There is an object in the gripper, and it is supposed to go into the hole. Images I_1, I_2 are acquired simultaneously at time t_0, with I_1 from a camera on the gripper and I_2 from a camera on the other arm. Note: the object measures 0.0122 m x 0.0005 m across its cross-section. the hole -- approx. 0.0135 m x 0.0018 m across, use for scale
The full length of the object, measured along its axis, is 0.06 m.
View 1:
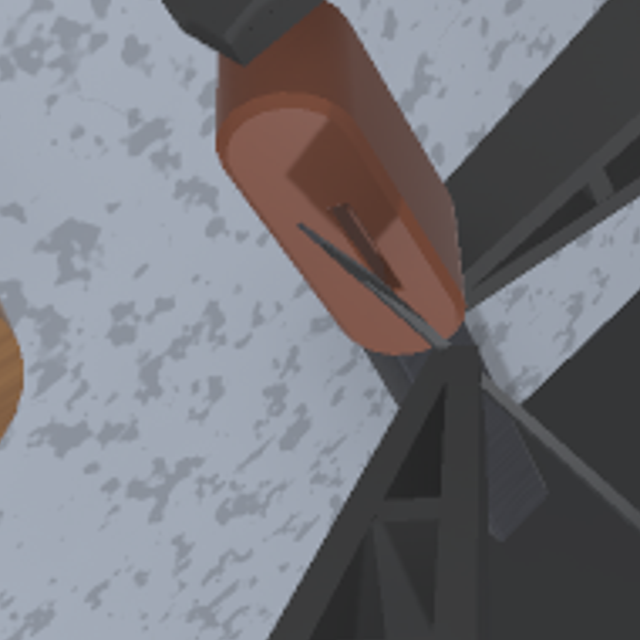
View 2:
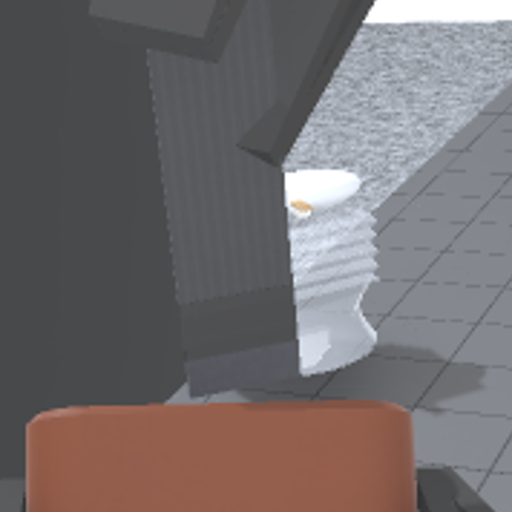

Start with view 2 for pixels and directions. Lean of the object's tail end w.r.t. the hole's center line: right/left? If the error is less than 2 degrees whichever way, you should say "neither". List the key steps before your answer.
Tip at [245, 386]
30 mm back along its center line: [215, 88]
If it were straight, that would be at [236, 111]
The difference has a component of 21.8 px left
At about 9.93 px/mm, that's 21.8 / 9.93 = 2.2 mm
Its tail end leans asin(2.2 / 30) = 4° that way, so its tip points right
=> Left
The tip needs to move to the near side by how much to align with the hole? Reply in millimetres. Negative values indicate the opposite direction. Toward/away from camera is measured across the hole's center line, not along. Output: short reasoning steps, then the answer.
View 2: tip at [245, 386], hole at [202, 413]
View 1: tip at [334, 249], hole at [367, 250]
Let g be the gap along the axis, d the offset away from view 2's camera, and s the offset to the right in view 2
s ≈ 4.6 mm
In view 2 it looks 2.6 mm out along the axis: 0.98 g - 0.2 d = 2.6
In view 1 it looks -3.2 mm across the axis (right is positive): -0.94 d - 0.34 s = -3.2
Solving: g = 3.0 mm, d = 1.7 mm
=> 1.7
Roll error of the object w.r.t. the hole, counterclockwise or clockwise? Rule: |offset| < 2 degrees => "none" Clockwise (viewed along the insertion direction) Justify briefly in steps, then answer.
Across its tip, its midline runs from [190, 398] to [300, 375]
Matched to the hole, that would run from [187, 393] to [303, 379]
So it's rolled about 13° counterclockwise
=> Counterclockwise
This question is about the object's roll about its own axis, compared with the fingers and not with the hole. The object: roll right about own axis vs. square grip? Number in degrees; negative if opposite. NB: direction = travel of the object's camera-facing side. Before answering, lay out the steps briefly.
Across its tip, its midline runs from [190, 398] to [300, 375]
Square in the fingers, that would run from [190, 386] to [302, 386]
So it's rolled about 33° right
=> 33
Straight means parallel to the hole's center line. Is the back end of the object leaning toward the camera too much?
Yes
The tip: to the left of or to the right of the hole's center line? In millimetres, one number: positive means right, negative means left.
4.6
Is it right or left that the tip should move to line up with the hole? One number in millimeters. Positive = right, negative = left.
-4.6
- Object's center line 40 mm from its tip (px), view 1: [599, 486]
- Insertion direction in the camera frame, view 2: [0.03, 0.99, -0.13]
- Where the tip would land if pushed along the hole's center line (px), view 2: [246, 415]
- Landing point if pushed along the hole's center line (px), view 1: [333, 226]
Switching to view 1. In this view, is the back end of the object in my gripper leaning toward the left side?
No
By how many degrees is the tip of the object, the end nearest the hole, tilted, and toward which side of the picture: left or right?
32° to the left
